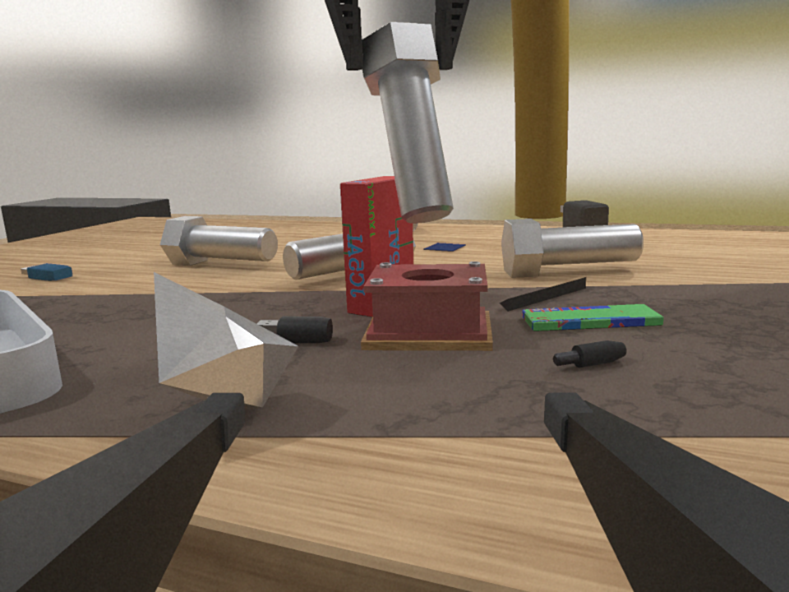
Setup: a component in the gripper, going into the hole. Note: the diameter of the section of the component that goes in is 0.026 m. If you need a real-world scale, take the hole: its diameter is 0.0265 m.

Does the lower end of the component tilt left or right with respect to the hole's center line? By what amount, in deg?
right, 9°
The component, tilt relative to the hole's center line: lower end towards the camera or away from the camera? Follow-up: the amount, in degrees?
towards, 22°
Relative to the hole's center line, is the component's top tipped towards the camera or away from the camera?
away
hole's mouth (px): (427, 274)
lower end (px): (428, 217)
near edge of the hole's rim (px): (427, 280)
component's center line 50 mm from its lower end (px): (410, 120)
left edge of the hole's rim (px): (401, 275)
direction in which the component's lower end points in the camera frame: [0.17, 0.98, -0.12]
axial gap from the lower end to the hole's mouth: 29 mm
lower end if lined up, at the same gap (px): (426, 217)
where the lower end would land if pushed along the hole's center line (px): (429, 274)
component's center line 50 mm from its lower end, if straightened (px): (425, 111)
